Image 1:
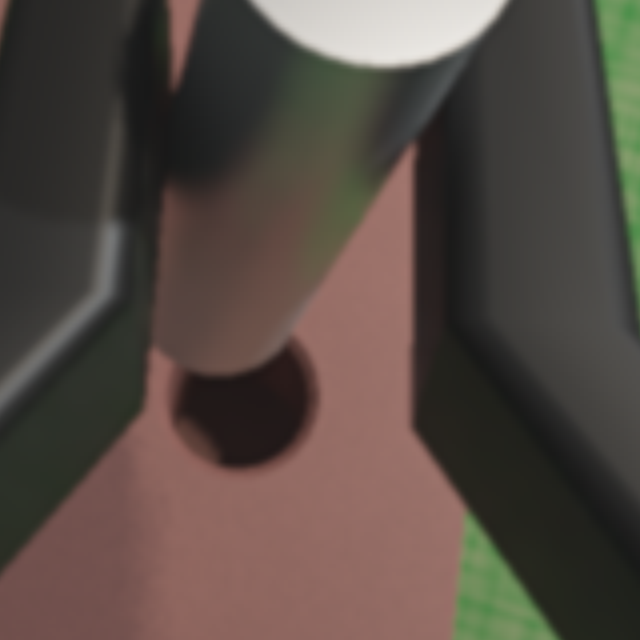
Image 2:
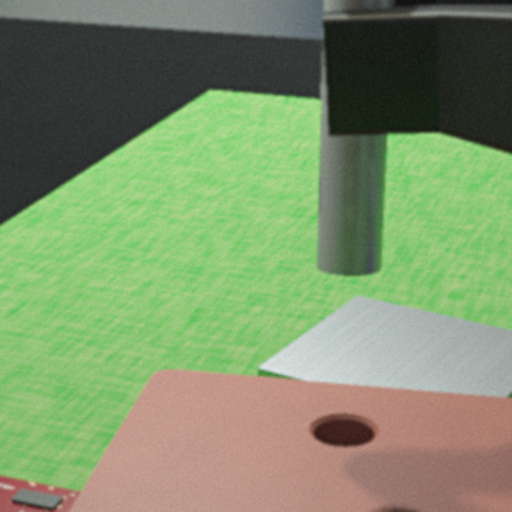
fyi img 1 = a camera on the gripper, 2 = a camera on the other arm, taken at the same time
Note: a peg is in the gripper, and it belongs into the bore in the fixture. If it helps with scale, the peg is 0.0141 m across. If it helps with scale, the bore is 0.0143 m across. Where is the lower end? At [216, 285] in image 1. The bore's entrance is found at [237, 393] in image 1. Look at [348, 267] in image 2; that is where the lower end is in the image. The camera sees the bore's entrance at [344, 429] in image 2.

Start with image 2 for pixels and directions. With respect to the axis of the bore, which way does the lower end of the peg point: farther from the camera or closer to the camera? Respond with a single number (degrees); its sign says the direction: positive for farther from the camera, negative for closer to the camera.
-7
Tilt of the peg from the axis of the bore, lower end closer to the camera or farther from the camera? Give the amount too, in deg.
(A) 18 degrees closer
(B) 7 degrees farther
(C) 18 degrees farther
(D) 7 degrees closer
D
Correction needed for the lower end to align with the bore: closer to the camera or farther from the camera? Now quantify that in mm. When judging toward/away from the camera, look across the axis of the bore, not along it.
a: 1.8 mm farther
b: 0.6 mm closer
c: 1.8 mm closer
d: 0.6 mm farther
a
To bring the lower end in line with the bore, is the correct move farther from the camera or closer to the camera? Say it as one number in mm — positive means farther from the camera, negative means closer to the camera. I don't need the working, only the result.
1.8
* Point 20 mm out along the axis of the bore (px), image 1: [238, 346]
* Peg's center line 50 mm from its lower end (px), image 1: [312, 61]
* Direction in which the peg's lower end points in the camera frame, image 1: [-0.10, 0.44, 0.89]
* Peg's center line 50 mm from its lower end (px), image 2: [358, 24]
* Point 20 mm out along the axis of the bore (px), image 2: [346, 351]
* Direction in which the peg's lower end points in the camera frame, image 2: [-0.01, 0.93, 0.37]
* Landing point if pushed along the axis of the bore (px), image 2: [343, 433]
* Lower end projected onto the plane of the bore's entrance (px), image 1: [219, 392]
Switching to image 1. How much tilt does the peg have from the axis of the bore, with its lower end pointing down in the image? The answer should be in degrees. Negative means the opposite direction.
-1
